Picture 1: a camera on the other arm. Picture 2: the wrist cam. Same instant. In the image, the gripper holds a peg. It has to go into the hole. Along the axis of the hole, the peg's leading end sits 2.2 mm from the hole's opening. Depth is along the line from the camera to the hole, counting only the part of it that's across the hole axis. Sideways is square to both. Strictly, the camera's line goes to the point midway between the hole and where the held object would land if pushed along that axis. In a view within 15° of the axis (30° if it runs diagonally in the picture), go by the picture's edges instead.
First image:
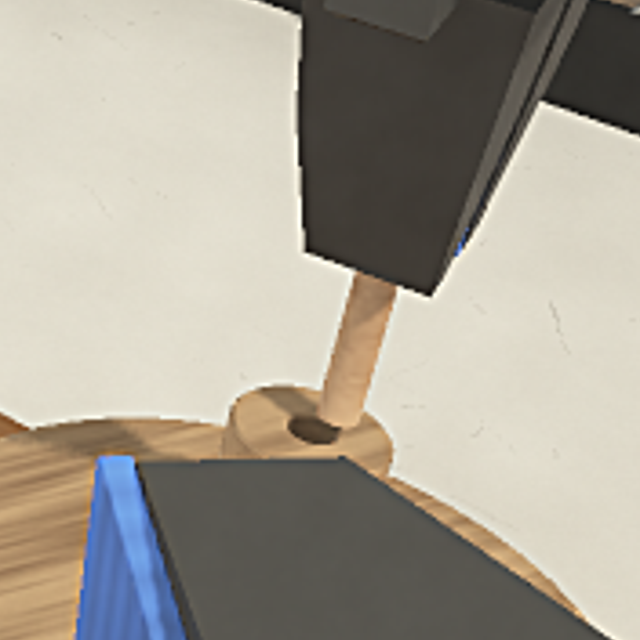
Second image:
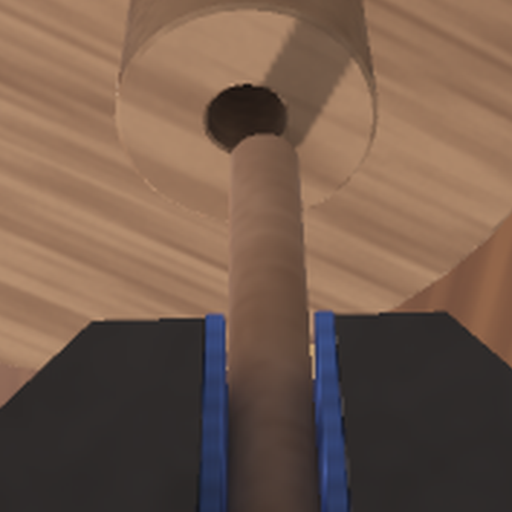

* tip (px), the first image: (337, 415)
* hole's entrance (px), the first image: (312, 429)
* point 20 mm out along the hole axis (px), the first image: (354, 281)
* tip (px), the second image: (264, 162)
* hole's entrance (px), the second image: (246, 120)
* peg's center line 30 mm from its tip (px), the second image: (273, 495)
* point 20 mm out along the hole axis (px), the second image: (248, 309)
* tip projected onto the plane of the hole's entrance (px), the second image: (263, 144)
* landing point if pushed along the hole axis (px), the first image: (332, 431)

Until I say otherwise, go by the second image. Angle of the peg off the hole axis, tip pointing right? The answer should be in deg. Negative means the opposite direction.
0

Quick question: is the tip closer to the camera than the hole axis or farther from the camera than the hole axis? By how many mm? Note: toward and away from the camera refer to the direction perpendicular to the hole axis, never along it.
farther, 2.1 mm

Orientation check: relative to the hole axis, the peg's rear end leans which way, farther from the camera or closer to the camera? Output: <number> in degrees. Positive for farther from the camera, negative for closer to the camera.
0

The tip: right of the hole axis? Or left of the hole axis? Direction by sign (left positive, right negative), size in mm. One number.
-1.2

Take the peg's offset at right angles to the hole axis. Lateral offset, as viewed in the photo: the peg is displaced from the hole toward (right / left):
Right
